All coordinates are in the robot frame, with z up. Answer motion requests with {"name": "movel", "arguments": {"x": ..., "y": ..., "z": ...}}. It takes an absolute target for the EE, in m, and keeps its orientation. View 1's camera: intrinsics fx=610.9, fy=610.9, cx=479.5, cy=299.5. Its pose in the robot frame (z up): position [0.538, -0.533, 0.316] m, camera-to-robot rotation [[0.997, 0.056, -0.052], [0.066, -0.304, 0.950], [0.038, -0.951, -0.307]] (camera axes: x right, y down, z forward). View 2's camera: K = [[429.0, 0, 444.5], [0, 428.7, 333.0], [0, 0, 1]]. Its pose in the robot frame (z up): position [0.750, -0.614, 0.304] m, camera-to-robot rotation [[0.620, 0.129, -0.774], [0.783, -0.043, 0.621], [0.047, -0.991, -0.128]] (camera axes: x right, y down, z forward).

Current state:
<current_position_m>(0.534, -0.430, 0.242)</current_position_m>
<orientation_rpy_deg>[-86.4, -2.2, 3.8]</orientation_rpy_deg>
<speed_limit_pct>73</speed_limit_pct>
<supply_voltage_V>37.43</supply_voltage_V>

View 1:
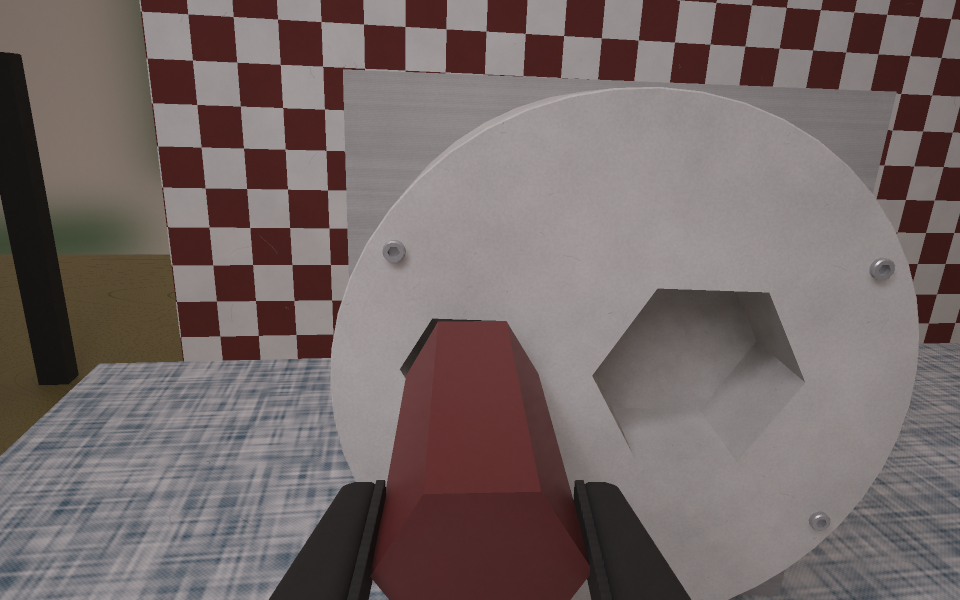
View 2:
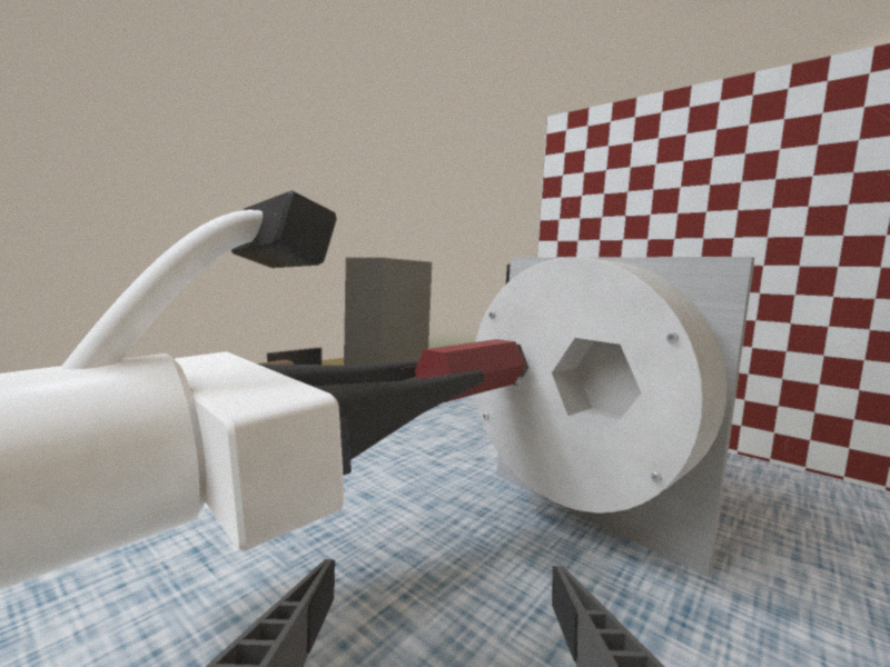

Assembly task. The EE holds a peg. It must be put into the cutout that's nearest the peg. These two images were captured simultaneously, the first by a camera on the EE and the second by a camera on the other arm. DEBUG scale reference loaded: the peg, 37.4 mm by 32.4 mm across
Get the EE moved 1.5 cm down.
{"name": "movel", "arguments": {"x": 0.534, "y": -0.430, "z": 0.227}}
